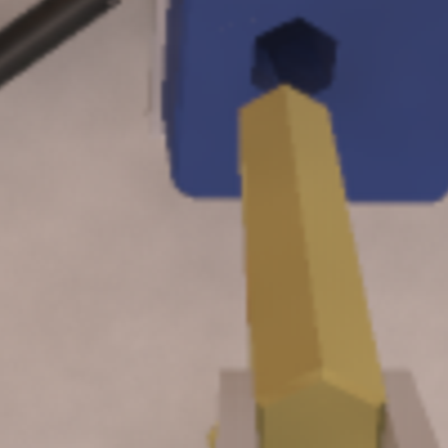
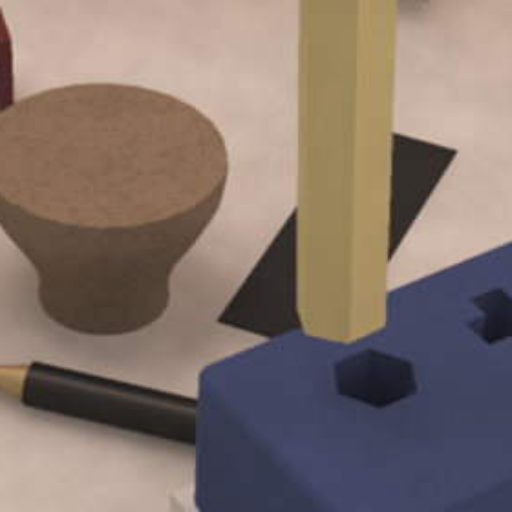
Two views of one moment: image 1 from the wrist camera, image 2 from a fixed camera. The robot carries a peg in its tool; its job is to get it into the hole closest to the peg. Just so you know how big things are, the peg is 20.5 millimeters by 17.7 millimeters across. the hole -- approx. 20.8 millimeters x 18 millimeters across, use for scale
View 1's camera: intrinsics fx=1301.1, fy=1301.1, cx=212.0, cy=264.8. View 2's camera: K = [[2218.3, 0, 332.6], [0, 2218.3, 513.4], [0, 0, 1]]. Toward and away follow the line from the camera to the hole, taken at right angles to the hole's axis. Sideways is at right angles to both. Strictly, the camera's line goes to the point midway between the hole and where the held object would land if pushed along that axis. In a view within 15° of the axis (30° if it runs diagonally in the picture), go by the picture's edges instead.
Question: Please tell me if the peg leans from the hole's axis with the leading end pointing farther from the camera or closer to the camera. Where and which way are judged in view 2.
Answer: Closer

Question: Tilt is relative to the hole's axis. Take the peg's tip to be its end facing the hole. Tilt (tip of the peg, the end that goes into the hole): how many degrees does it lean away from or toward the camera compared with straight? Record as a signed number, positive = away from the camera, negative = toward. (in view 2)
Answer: -4°

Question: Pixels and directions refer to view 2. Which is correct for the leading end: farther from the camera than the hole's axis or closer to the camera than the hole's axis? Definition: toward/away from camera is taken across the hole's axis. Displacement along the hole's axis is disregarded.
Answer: Closer

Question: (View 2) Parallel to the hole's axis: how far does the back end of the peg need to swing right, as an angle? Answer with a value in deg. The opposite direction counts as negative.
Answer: +3
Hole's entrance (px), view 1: [293, 62]
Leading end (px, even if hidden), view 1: [282, 129]
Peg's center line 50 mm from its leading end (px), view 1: [296, 242]
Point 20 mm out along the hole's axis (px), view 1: [308, 97]
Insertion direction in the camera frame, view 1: [-0.10, -0.49, 0.87]
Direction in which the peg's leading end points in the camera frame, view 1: [0.00, -0.48, 0.88]
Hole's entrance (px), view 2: [375, 377]
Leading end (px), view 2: [340, 321]
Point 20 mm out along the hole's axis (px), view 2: [382, 308]
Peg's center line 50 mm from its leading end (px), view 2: [345, 118]
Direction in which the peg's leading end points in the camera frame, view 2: [-0.02, 0.77, 0.64]
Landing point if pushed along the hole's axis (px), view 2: [335, 380]
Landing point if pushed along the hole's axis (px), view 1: [271, 97]
